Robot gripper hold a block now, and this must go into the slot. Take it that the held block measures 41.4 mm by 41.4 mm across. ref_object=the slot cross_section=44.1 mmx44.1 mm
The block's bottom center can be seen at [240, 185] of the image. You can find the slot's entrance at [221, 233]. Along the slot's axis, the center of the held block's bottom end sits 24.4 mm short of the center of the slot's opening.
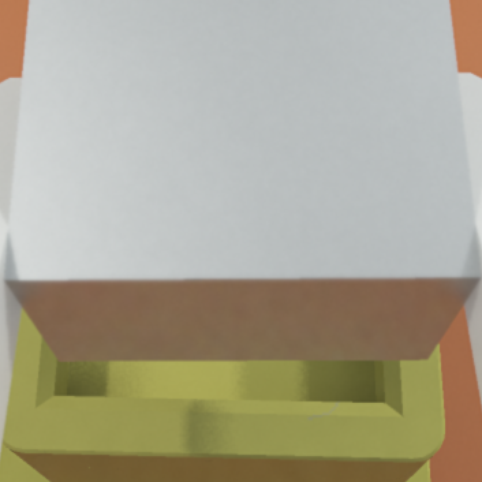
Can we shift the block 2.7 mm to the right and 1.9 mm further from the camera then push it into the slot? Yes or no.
No. That move goes the wrong way. Shift the block 2.7 mm to the left and 1.9 mm further from the camera. Then guide it straight in.
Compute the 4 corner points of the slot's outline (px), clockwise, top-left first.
[79, 89], [371, 92], [386, 400], [51, 393]
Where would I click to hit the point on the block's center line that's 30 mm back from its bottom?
[238, 79]
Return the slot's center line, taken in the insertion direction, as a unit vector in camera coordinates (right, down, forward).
[0.03, 0.49, 0.87]
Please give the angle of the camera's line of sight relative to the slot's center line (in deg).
18 deg
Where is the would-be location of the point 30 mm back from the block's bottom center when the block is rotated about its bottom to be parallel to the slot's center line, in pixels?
[238, 79]
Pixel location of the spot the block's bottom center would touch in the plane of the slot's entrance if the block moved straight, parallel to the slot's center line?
[241, 245]
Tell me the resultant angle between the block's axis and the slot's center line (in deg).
0 deg
